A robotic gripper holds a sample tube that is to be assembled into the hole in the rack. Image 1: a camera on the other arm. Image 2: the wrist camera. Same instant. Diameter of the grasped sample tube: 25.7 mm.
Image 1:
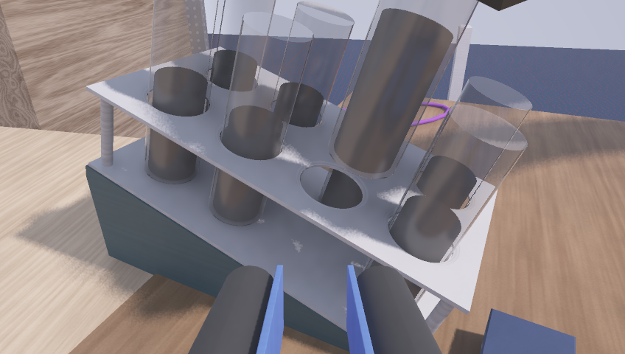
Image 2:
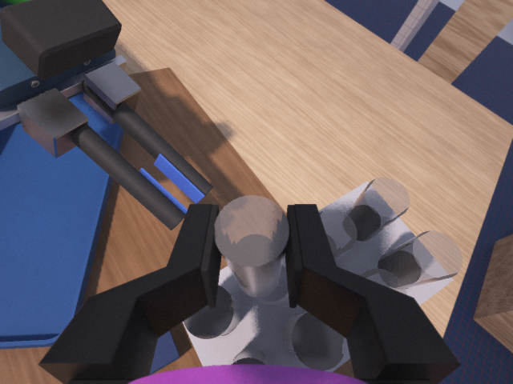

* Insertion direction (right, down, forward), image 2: [0.01, 0.41, 0.91]
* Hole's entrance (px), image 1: (332, 184)

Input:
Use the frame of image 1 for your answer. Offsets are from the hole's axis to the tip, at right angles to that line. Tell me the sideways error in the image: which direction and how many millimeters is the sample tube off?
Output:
Right, 6.2 mm
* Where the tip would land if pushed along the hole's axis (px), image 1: (343, 198)
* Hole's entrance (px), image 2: (271, 280)
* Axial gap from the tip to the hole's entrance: 19.9 mm
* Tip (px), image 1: (361, 157)
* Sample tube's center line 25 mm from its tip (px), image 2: (256, 267)
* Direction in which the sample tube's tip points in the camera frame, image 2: [0.03, 0.44, 0.90]
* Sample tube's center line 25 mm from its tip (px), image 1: (387, 96)
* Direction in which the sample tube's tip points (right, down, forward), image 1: [-0.26, 0.76, 0.60]
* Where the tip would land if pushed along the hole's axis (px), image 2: (258, 280)
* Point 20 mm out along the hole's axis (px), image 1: (349, 142)
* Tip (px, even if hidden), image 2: (258, 276)

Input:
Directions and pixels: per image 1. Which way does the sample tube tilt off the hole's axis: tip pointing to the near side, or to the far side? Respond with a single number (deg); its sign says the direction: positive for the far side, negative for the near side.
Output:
2

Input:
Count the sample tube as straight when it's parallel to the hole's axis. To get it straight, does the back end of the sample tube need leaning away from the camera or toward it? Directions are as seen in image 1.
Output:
Away from the camera

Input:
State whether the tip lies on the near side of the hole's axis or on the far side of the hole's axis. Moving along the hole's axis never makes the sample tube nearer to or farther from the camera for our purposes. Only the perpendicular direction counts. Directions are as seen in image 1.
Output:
Near side

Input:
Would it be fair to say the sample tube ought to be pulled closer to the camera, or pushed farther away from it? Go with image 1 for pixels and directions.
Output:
pushed

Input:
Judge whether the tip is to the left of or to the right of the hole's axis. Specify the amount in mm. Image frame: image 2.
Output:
8.7 mm left

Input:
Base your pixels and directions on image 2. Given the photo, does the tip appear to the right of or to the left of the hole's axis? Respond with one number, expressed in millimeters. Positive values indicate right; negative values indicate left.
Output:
-8.7
